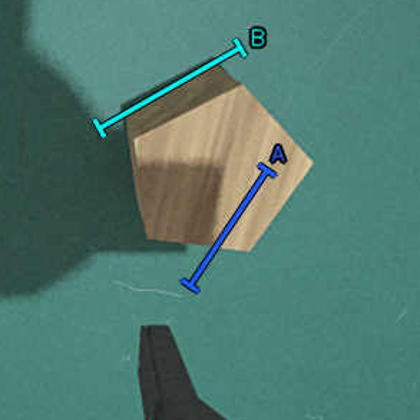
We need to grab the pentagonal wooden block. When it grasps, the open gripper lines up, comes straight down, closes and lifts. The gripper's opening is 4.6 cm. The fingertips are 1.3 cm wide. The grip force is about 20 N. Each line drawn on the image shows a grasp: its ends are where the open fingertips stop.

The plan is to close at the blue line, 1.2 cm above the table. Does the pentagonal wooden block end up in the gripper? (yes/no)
no
